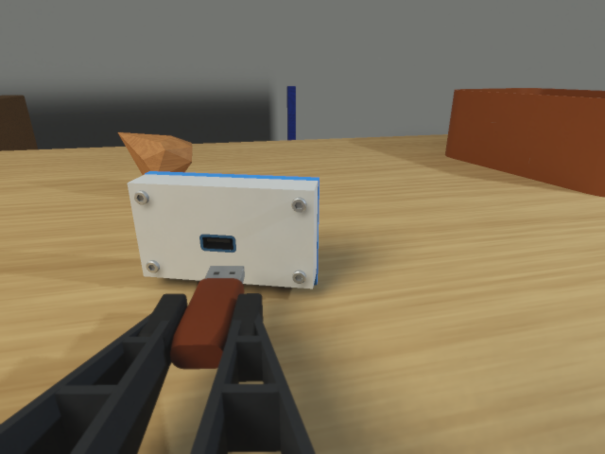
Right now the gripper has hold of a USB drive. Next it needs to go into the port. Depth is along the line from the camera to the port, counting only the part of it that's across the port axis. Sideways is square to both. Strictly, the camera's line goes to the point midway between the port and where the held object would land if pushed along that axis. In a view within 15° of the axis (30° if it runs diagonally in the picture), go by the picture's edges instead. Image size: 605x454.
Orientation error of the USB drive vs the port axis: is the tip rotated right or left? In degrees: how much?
Left, 7°
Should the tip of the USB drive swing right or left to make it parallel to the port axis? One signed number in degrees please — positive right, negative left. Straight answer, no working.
7
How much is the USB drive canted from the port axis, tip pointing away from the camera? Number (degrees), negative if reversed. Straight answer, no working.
5
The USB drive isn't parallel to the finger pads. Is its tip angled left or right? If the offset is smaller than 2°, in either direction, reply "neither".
neither
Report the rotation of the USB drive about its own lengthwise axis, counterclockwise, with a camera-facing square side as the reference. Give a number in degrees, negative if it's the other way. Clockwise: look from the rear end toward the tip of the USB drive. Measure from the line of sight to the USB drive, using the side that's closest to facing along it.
21
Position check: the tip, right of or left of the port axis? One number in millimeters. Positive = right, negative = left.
9.1
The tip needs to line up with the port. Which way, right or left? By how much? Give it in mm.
Left, 9.1 mm
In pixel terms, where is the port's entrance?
[217, 243]
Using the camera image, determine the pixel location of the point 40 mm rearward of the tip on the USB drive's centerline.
[201, 345]
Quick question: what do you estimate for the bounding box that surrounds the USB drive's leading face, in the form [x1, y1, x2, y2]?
[210, 265, 245, 276]
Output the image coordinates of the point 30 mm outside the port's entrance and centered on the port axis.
[186, 280]
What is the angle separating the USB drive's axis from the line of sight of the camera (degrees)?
30°
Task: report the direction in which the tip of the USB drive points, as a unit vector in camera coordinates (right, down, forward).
[-0.01, -0.37, 0.93]
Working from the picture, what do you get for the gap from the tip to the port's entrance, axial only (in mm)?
19.1 mm
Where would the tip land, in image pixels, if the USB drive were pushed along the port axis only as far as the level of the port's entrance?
[242, 248]
